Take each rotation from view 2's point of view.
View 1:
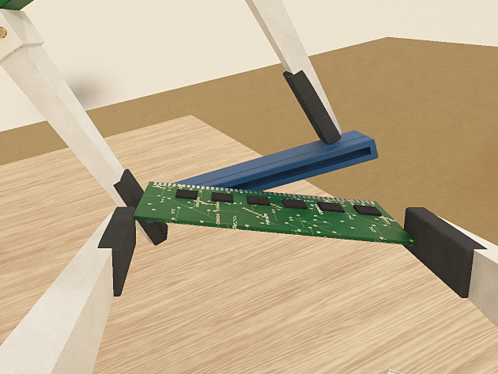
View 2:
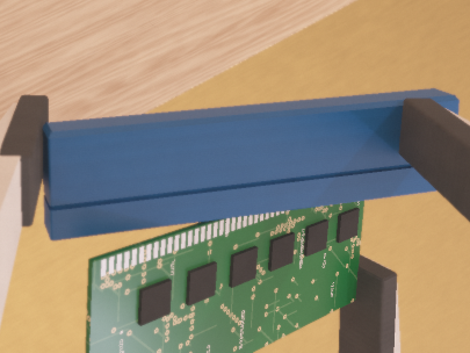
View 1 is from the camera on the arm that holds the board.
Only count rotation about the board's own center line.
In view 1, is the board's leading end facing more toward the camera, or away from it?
away
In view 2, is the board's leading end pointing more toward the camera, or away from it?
toward
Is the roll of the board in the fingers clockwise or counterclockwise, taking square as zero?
counterclockwise
